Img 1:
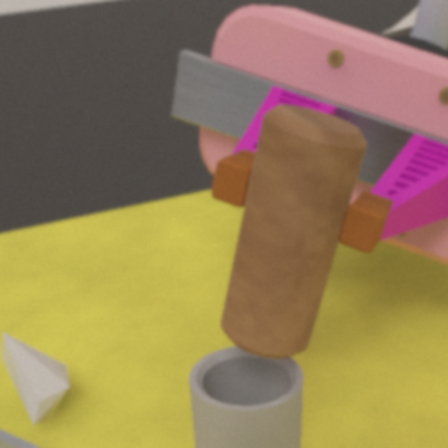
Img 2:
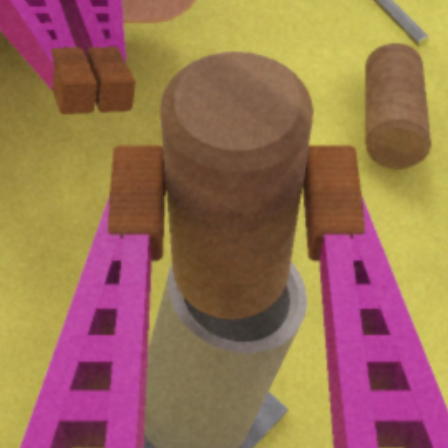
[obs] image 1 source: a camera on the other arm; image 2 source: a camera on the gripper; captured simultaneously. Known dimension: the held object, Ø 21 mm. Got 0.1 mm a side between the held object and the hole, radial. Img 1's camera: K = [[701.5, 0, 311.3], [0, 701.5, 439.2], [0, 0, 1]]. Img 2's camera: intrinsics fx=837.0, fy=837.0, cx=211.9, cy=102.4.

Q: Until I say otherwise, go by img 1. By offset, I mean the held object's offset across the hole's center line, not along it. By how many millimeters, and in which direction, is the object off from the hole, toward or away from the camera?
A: 1 mm away from the camera
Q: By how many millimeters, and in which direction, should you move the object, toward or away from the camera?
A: 1 mm toward the camera
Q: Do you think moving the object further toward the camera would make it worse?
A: No
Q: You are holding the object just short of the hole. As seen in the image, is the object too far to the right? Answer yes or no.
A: Yes
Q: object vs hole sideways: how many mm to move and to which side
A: 4 mm, left
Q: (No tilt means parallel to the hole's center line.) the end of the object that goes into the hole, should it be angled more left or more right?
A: right
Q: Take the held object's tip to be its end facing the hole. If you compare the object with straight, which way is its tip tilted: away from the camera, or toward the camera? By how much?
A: Toward the camera, 4 degrees
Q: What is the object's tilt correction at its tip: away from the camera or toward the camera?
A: The tip needs 4° away from the camera.
